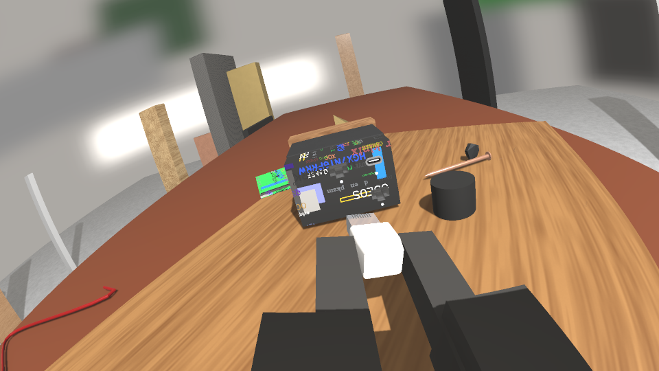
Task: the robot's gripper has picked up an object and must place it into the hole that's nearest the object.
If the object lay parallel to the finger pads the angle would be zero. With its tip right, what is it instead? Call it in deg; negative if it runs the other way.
-7

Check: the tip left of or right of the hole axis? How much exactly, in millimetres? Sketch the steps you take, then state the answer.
Tip at [359, 220], hole at [338, 169]
Gap along the axis ≈ 66.7 mm
Pushed straight in, it lands at [346, 172]
Its miss has a component of 6.6 px right
Scale that way ≈ 1.58 px/mm
Offset = 6.6 / 1.58 = 4.2 mm
=> right, 4.2 mm

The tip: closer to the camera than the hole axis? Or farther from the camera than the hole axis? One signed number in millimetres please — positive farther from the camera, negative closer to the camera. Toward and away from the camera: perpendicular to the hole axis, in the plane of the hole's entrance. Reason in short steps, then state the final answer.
Tip at [359, 220], hole at [338, 169]
Gap along the axis ≈ 66.7 mm
Pushed straight in, it lands at [346, 172]
Its miss has a component of 5.0 px farther from the camera
Scale that way ≈ 1.5 px/mm
Offset = 5.0 / 1.5 = 3.3 mm
=> 3.3

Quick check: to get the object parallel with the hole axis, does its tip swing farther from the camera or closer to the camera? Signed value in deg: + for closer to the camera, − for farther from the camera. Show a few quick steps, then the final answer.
Tip at [359, 220]
30 mm back along its center line: [381, 259]
If it were straight, that would be at [371, 262]
The difference has a component of 0.2 px closer to the camera
At about 2.4 px/mm, that's 0.2 / 2.4 = 0.1 mm
Its back end leans asin(0.1 / 30) = 0° that way
=> 0

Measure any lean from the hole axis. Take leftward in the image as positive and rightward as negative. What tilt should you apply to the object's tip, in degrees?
-7°

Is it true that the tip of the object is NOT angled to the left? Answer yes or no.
no

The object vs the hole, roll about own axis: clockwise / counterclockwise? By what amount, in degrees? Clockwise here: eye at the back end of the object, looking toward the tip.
clockwise, 12°

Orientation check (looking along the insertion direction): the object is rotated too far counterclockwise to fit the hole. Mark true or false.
False

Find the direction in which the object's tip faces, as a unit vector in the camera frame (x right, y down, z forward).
[-0.15, -0.31, 0.94]

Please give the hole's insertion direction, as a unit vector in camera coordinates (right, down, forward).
[-0.03, -0.35, 0.94]

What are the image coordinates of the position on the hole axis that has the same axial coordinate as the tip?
[348, 216]

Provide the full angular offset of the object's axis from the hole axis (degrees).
7°
